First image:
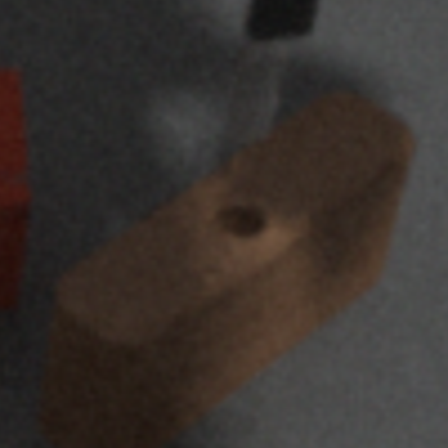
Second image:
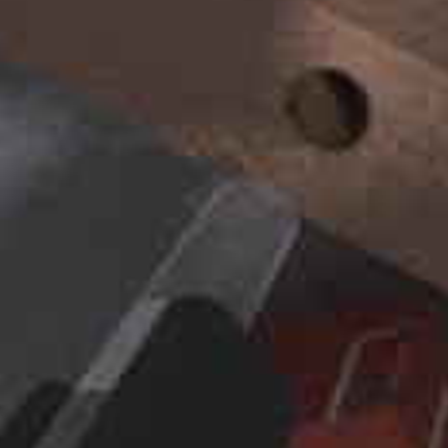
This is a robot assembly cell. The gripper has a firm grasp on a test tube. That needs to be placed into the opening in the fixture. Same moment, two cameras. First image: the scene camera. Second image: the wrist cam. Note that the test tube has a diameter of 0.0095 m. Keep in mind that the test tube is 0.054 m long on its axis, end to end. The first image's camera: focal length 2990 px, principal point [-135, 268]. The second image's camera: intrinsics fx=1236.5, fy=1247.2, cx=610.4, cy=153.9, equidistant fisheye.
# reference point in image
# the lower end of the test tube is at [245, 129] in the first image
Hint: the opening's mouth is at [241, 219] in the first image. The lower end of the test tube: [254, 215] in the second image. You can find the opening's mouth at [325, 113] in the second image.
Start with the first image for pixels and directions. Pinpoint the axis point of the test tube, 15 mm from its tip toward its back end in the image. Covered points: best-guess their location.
[256, 74]
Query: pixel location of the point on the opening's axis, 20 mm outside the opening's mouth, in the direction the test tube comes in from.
[256, 148]
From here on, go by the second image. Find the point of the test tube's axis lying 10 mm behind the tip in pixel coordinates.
[226, 259]
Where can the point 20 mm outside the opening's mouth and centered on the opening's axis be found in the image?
[282, 181]
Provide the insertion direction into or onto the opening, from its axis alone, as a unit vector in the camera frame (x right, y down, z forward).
[0.01, -0.38, 0.93]
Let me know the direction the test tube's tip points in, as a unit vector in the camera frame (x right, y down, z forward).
[0.01, -0.38, 0.93]
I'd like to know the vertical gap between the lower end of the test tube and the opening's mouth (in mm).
22
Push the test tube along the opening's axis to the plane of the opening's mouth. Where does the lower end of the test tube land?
[303, 137]
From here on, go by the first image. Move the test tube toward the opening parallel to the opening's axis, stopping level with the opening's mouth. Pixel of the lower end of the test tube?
[230, 206]
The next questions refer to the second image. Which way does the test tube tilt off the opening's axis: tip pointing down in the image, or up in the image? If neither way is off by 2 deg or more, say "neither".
neither
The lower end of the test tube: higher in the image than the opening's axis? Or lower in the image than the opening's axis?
lower
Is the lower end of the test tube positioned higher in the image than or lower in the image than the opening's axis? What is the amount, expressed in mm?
3 mm lower
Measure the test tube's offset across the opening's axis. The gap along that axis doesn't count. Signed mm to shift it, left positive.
-3 mm
